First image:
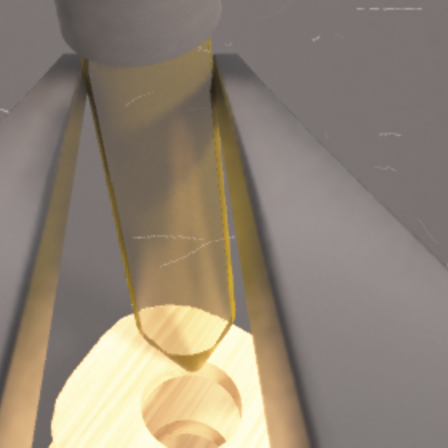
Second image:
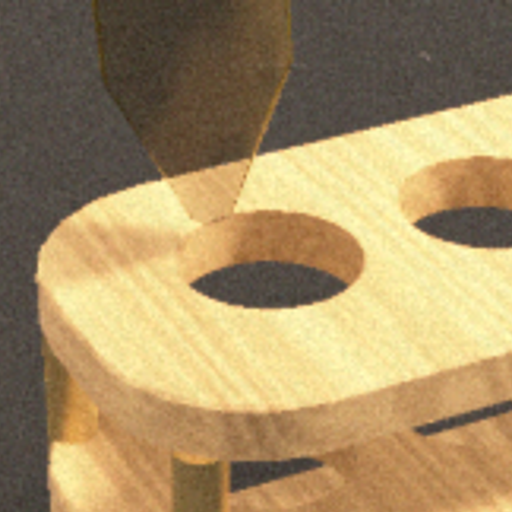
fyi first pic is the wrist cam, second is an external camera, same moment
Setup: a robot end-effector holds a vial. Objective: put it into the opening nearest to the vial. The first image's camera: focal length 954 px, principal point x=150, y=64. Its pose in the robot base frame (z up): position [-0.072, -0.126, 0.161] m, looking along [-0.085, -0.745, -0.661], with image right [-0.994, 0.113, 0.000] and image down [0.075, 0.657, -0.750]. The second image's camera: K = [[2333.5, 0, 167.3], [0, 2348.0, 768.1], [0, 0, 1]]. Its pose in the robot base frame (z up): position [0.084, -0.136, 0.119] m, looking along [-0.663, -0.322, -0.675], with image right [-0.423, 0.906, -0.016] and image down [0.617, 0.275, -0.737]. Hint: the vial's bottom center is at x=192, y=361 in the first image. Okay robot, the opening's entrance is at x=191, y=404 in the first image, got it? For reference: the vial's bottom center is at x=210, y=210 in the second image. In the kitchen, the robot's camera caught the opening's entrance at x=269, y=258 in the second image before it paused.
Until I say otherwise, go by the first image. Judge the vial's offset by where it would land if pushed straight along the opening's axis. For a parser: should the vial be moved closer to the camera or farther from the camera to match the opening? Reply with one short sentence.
It should be moved closer to the camera.
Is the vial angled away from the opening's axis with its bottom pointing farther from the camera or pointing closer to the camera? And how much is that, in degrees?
closer, 1°
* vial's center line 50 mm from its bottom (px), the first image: x=162, y=161
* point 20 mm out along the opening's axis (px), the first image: x=194, y=338
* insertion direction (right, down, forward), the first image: [0.00, 0.75, 0.66]
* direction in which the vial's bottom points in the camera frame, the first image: [0.11, 0.76, 0.64]
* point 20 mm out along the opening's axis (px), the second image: x=272, y=48
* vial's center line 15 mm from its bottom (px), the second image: x=196, y=61
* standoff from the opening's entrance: 0.29 cm
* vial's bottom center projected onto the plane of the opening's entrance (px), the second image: x=210, y=238
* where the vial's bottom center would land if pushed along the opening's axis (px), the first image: x=191, y=370
